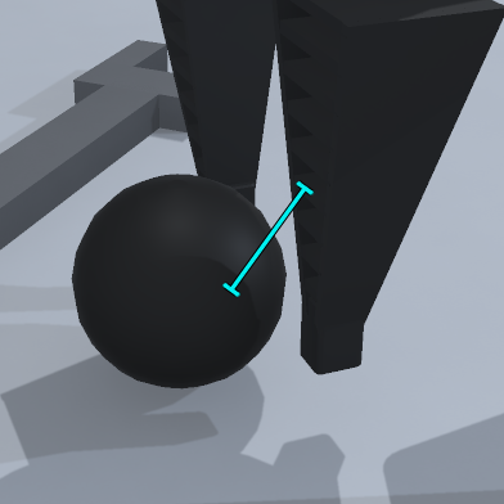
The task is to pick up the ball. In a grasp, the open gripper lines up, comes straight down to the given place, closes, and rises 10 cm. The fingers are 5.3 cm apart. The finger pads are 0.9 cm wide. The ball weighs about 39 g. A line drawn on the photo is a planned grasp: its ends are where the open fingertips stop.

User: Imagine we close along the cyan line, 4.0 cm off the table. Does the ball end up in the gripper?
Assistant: No
